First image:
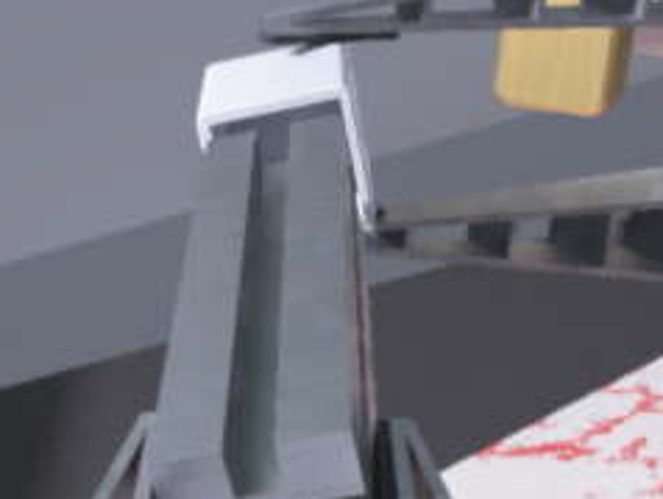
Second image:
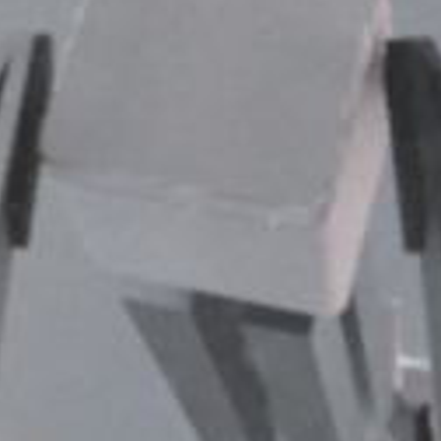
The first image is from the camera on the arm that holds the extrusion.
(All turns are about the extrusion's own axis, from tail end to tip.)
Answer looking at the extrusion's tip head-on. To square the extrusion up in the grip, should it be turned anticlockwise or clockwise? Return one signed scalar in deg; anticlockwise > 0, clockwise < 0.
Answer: +14
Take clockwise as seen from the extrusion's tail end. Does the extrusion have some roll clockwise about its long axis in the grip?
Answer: no
